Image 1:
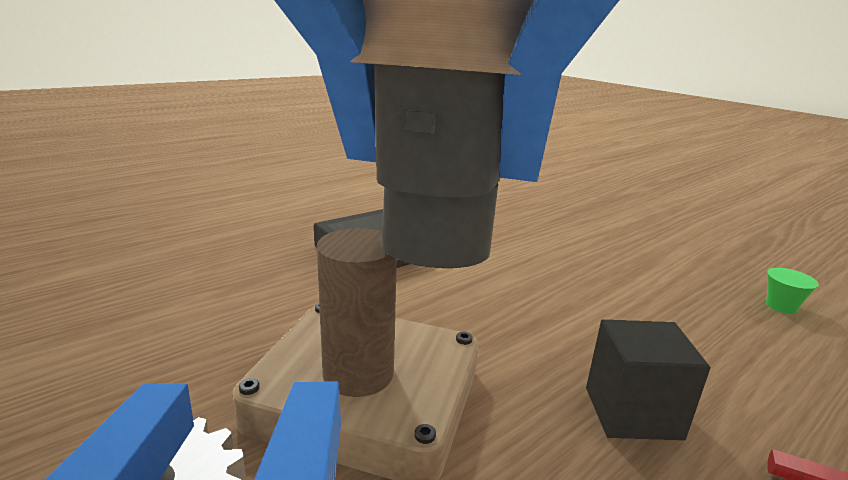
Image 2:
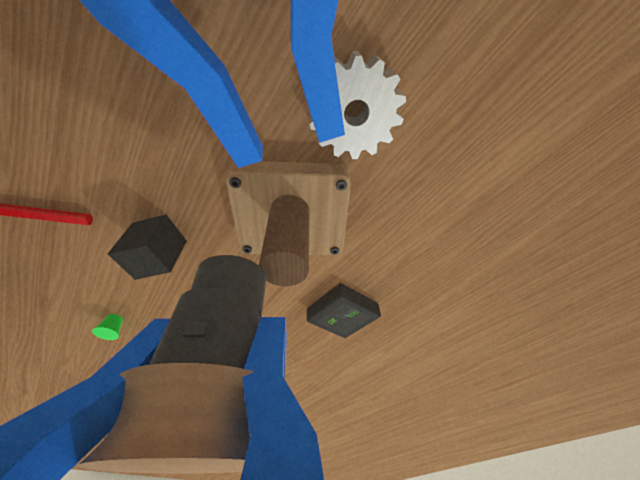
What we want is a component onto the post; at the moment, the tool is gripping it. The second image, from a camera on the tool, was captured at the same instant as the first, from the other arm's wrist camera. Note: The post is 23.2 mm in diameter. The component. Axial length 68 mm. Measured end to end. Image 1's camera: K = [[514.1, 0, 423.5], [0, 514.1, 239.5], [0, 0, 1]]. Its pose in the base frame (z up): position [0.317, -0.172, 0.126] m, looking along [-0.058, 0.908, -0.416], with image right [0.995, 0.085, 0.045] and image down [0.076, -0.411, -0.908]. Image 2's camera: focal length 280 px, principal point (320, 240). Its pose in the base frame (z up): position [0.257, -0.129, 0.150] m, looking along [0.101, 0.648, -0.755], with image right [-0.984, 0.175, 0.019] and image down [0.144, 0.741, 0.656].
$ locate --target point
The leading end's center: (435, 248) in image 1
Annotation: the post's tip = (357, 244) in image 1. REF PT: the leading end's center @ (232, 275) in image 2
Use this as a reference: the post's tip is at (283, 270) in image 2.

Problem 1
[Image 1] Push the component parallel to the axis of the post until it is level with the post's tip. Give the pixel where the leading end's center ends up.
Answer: (435, 254)
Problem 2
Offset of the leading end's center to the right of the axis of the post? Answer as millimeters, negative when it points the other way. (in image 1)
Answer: +22
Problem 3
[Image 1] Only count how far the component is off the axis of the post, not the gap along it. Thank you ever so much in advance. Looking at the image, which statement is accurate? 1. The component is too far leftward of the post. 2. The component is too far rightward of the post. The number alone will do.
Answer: 2
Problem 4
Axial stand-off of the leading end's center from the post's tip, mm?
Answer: 2 mm
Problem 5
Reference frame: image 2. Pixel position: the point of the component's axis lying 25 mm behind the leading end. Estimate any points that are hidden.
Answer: (220, 327)
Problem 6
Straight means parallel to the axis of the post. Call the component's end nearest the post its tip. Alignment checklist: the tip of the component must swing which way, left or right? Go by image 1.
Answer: right
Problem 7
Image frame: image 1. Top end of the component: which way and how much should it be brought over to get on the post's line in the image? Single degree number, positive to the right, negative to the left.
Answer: -1.9°
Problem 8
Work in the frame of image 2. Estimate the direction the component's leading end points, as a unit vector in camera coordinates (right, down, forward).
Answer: [-0.02, -0.74, 0.67]
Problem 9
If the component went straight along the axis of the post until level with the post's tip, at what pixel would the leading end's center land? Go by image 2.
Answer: (233, 272)
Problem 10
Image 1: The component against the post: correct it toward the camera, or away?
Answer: away
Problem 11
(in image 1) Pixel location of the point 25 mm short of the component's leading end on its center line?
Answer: (443, 160)
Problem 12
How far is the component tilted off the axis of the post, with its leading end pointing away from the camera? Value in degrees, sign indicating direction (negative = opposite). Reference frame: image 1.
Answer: -6.4
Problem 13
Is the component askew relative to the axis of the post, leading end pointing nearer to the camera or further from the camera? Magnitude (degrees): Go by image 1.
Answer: 6.4° nearer
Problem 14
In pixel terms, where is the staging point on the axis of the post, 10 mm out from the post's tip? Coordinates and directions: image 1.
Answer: (357, 212)
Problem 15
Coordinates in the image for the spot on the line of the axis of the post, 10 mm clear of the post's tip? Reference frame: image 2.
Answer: (281, 287)
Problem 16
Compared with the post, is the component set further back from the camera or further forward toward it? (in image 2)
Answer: Further back
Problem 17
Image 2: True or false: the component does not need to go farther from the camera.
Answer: True
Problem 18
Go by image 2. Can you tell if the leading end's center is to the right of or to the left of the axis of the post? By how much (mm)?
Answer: 22 mm left
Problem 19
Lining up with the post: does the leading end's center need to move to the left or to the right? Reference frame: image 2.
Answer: right
